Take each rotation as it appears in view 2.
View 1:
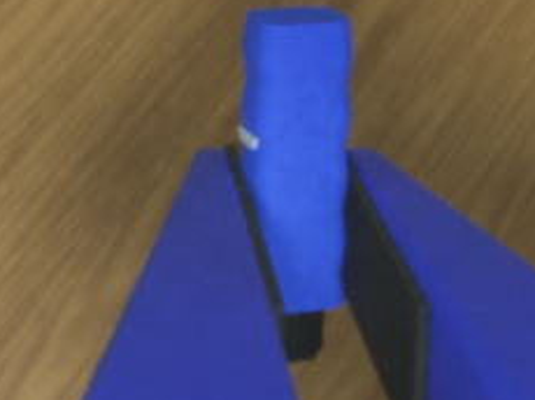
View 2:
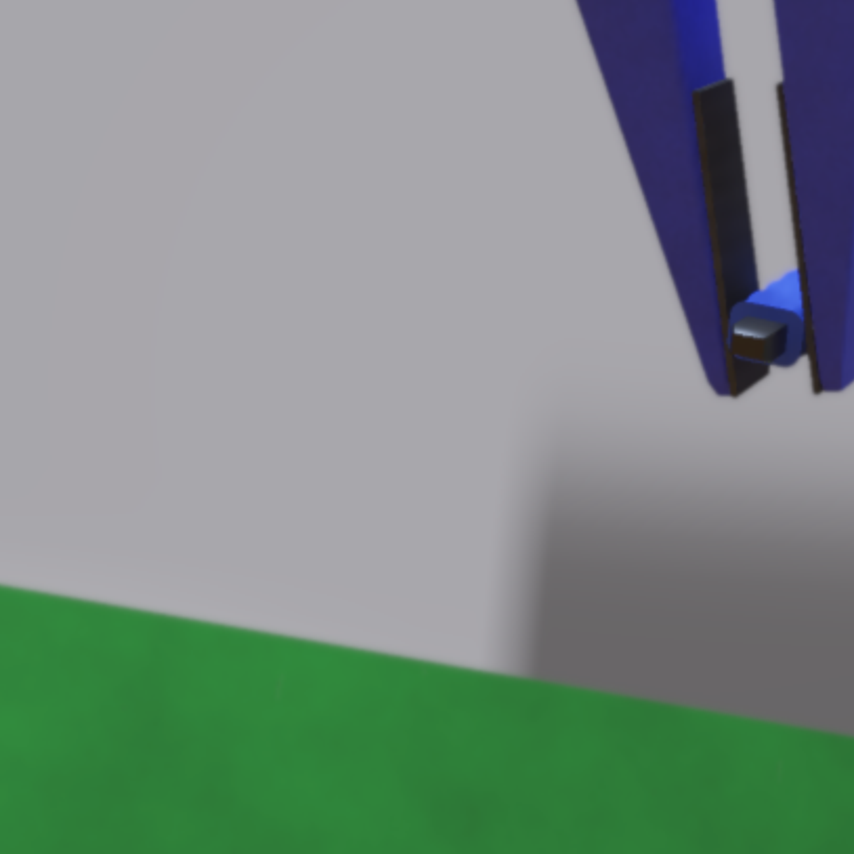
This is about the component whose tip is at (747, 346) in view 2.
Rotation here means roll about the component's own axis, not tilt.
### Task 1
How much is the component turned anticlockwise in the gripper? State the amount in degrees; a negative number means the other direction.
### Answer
-14
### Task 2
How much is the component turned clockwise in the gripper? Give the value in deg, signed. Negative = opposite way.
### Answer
14
